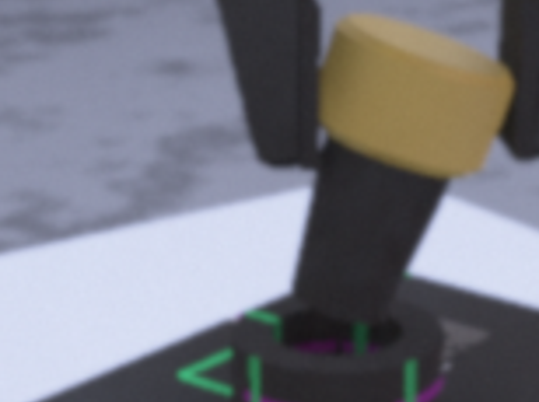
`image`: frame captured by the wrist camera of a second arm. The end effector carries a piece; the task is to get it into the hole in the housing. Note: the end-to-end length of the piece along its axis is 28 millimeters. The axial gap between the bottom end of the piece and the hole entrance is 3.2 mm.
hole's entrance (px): (337,330)

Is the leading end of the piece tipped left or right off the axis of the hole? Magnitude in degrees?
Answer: left, 18°

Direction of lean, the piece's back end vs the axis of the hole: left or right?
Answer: right
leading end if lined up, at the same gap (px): (337,302)
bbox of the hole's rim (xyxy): [271, 306, 403, 355]
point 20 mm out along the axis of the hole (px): (338,146)
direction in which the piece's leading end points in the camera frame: [-0.32, 0.86, 0.39]
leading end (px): (337,302)
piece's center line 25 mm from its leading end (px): (417,76)
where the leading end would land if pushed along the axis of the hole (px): (337,330)
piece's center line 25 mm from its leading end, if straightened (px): (338,65)
